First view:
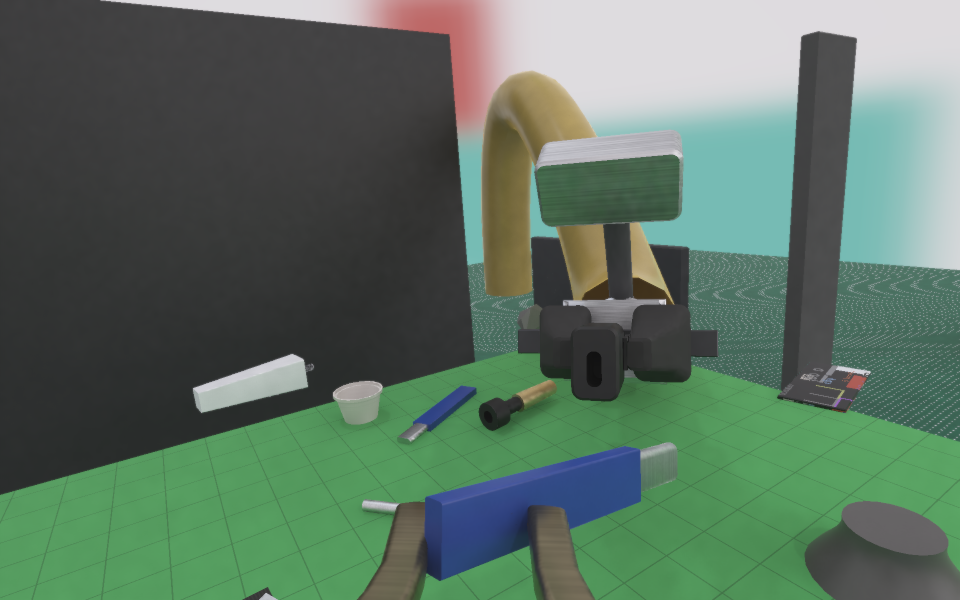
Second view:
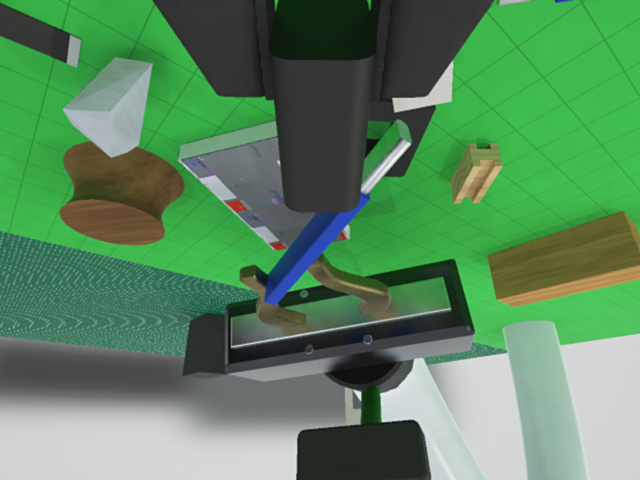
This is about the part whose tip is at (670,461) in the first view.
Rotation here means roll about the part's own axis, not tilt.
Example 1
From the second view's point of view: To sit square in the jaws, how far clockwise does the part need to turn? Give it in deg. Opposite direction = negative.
-1
